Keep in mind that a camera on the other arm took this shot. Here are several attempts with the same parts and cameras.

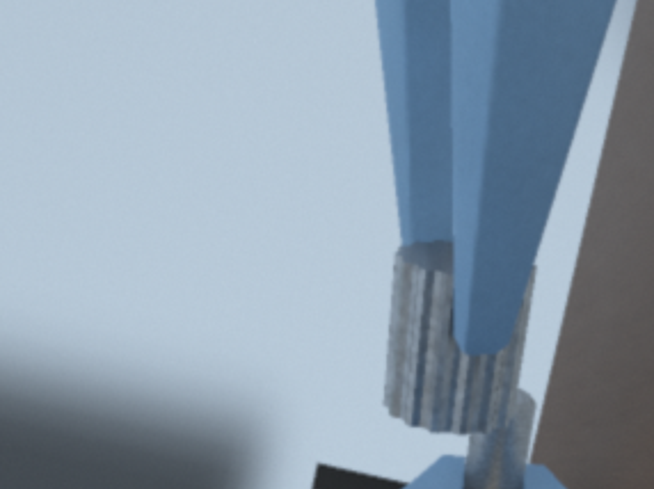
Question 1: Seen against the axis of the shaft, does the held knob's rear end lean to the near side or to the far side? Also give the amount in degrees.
0°

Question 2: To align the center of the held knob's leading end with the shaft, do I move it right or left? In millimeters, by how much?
7 mm right

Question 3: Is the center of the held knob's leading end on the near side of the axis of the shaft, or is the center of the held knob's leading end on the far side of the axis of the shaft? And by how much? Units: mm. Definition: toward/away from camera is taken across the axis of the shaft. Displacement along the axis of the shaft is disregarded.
10 mm to the near side

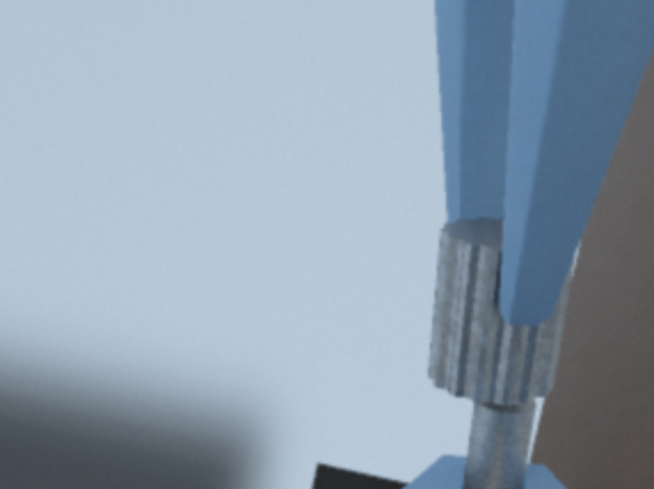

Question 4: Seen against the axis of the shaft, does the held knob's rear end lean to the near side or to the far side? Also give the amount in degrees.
1° to the near side

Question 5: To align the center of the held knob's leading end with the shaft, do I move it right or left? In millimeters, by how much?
2 mm right

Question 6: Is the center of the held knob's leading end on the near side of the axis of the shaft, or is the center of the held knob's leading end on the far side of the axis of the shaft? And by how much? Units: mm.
3 mm to the near side

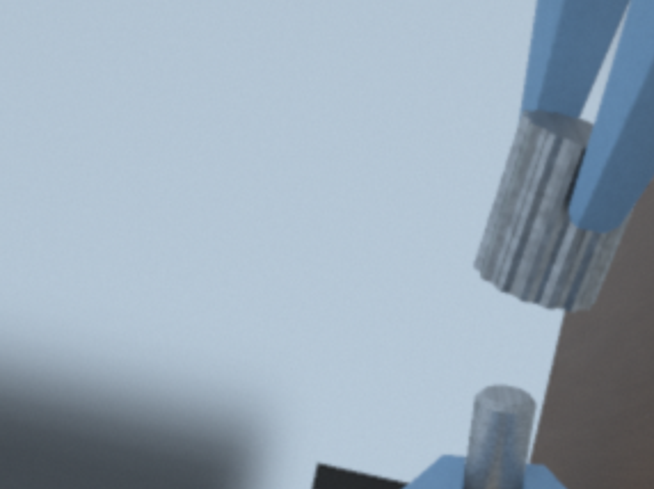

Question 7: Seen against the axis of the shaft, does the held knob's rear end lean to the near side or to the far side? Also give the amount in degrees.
4° to the near side

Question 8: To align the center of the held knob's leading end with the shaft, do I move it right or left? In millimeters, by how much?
1 mm left

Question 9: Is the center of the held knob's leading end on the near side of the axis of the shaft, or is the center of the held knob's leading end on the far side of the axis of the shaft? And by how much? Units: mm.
2 mm to the far side

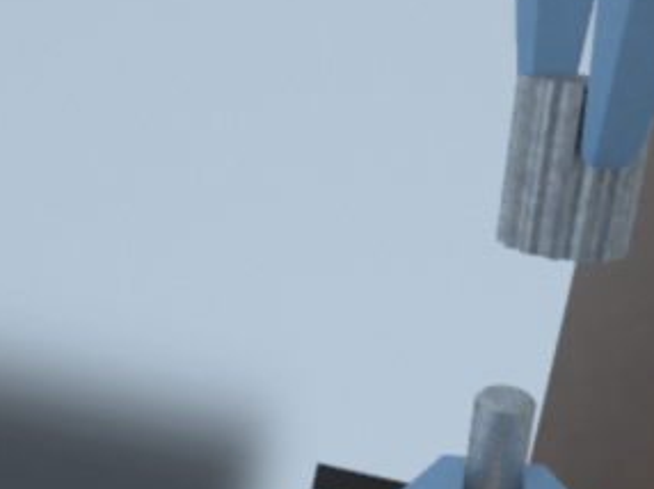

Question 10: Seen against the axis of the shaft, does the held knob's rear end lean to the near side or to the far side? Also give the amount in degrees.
0°

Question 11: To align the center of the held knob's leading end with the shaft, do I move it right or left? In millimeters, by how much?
4 mm left

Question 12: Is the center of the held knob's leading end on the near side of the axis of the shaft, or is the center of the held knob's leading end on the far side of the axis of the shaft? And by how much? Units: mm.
2 mm to the far side

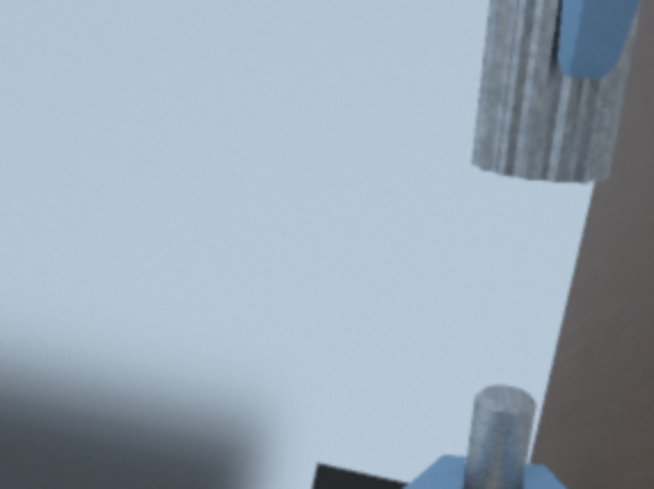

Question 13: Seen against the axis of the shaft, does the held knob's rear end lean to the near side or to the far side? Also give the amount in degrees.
0°

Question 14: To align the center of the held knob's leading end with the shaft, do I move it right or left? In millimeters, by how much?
0 mm

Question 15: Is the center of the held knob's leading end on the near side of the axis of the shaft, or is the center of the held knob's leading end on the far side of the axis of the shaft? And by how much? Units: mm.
0 mm
